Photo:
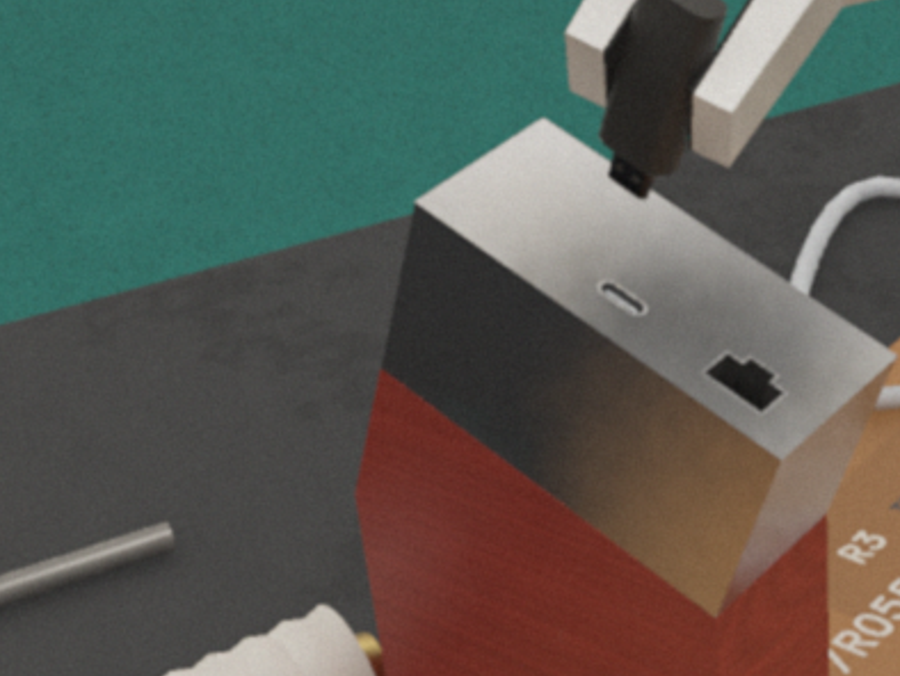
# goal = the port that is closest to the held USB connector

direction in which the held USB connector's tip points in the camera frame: [-0.19, 0.70, 0.69]
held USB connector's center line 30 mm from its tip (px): (673, 33)
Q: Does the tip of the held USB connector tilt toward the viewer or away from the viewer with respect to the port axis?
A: toward
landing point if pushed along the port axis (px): (595, 295)
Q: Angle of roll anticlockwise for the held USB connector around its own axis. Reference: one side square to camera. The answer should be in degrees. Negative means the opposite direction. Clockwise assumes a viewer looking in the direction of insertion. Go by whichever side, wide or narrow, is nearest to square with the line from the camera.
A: -30
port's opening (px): (622, 298)
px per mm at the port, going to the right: 5.8
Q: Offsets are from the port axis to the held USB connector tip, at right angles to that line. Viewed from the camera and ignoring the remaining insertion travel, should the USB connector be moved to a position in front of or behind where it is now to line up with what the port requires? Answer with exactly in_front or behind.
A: behind
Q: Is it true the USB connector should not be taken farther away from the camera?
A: No
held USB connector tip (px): (627, 186)
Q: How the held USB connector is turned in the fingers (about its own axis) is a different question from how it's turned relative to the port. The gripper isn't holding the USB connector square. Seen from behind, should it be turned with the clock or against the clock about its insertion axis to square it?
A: It should be turned against the clock.
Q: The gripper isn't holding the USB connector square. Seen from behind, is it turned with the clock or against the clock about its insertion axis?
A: It's turned with the clock.
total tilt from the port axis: 4 deg
